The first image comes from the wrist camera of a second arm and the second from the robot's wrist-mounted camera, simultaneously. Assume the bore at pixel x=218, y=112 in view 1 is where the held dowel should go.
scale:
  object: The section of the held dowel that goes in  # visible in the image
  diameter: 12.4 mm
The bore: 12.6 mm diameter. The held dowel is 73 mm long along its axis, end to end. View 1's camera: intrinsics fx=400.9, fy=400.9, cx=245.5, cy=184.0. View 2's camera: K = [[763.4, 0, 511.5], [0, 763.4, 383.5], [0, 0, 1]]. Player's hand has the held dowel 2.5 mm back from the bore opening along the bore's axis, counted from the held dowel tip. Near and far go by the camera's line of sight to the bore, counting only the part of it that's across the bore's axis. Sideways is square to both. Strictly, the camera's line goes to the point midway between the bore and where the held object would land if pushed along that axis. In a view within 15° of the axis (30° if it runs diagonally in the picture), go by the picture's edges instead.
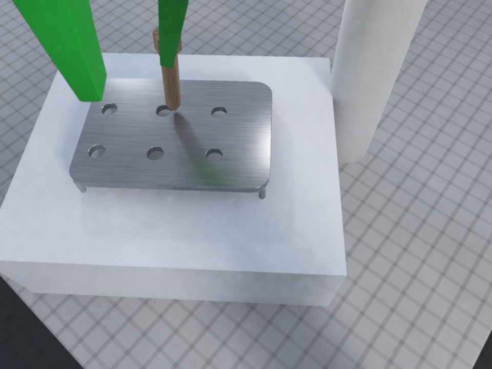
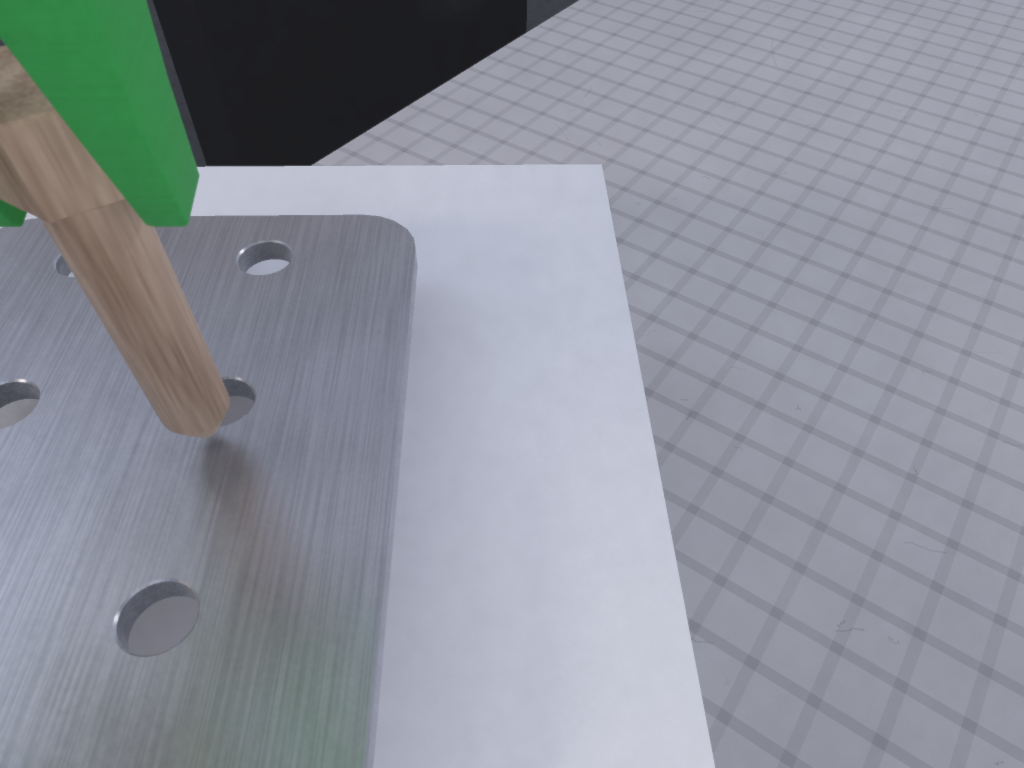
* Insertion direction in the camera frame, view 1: [0.02, 0.52, 0.86]
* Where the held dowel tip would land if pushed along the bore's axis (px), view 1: (174, 111)
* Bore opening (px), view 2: (156, 616)
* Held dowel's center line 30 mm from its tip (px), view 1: (171, 81)
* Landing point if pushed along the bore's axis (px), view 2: (209, 436)
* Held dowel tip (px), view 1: (174, 109)
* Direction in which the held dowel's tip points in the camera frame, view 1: [-0.08, 0.54, 0.84]
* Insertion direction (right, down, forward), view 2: [-0.01, 0.67, 0.74]
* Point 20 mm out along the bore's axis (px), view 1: (216, 94)
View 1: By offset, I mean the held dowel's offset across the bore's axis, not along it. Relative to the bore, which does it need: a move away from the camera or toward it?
toward
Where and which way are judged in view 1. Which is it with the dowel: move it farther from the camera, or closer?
Move it closer to the camera, 9 mm.
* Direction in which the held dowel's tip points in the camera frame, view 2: [-0.04, 0.59, 0.81]
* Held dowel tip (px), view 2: (206, 428)
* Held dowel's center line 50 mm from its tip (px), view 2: (104, 231)
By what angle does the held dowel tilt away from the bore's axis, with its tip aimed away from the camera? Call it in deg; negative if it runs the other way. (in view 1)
0
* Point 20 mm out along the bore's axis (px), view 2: (109, 553)
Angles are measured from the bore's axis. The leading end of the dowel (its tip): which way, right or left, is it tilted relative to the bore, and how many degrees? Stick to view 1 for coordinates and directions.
Left, 6°
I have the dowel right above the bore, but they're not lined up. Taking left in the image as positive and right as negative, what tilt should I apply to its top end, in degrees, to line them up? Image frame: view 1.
6°
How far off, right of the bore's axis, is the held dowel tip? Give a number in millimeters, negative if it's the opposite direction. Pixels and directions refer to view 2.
22
